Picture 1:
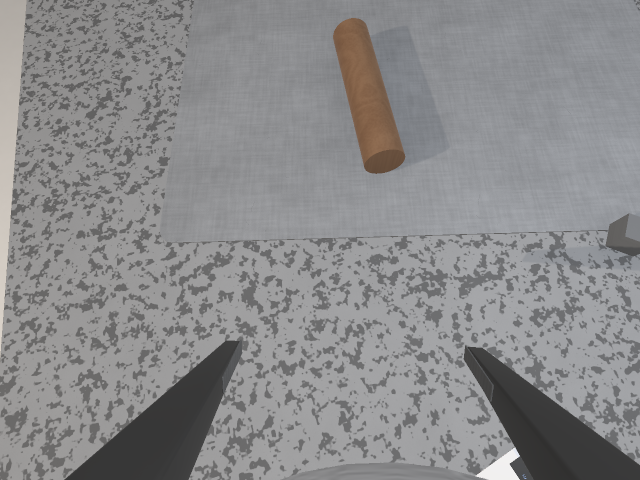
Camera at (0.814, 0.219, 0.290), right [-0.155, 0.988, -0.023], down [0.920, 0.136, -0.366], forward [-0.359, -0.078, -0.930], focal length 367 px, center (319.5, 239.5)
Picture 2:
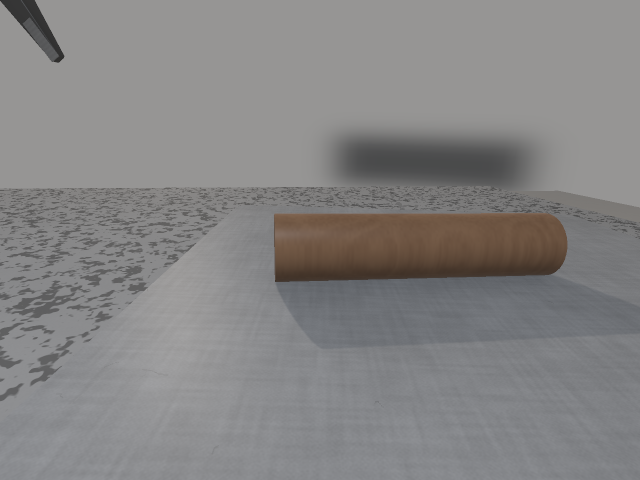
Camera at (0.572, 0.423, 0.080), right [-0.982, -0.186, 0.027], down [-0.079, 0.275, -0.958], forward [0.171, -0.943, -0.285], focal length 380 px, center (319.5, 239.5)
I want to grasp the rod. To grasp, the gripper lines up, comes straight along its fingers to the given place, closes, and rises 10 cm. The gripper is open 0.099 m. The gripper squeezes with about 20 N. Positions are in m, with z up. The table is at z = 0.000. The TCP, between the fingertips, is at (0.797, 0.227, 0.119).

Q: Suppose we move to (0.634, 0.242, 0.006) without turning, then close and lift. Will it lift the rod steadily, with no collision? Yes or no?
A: No

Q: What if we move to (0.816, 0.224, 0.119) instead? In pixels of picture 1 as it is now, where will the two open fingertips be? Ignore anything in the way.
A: (224, 389) and (455, 396)

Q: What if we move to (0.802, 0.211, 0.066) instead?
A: (232, 358) and (403, 363)
